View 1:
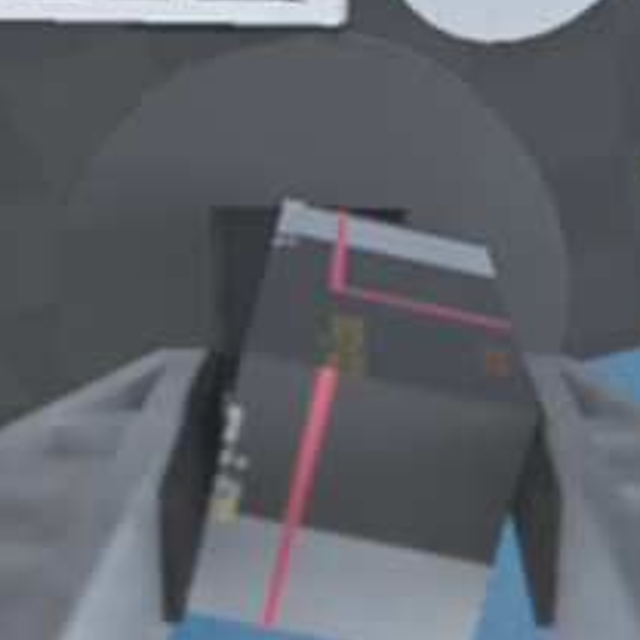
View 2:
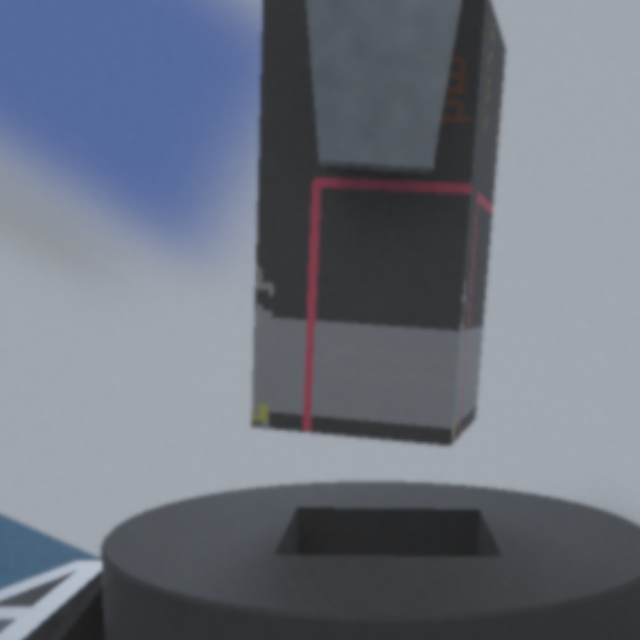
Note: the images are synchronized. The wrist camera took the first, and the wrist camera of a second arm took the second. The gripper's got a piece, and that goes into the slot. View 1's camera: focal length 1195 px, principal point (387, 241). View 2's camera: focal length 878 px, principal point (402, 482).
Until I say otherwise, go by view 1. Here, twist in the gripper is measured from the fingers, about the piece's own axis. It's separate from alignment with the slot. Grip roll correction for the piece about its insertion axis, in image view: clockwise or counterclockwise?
counterclockwise
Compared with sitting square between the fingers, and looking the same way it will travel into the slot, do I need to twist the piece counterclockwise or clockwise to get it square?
counterclockwise
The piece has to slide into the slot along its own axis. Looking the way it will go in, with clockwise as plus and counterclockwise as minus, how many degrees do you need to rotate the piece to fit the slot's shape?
-12°
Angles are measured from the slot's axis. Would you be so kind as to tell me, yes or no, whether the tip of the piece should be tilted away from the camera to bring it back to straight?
Yes
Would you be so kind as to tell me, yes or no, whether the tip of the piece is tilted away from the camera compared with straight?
No
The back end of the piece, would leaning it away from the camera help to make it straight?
No
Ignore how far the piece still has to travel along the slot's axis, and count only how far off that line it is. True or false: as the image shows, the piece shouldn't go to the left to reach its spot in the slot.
False
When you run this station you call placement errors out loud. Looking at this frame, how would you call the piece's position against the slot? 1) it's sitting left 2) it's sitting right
2
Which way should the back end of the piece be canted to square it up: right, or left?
It should be canted right.
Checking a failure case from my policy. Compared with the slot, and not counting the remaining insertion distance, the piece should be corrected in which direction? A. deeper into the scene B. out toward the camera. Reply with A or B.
A
